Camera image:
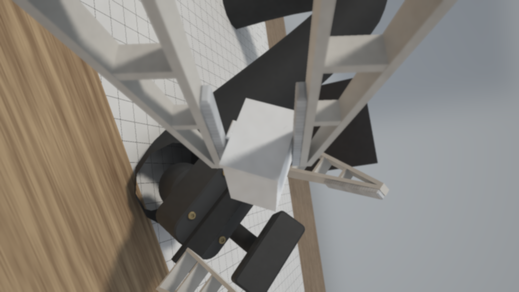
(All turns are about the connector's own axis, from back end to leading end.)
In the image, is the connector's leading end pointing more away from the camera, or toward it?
away
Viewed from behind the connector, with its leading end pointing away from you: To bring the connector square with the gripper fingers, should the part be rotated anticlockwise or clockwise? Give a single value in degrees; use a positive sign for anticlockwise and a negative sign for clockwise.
17.9
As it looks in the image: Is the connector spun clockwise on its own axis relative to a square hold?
yes
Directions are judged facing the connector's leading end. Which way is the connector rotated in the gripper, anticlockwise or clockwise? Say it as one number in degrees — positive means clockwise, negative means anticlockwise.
-17.9
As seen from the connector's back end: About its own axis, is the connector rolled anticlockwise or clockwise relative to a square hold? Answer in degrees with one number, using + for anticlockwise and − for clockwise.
-17.9
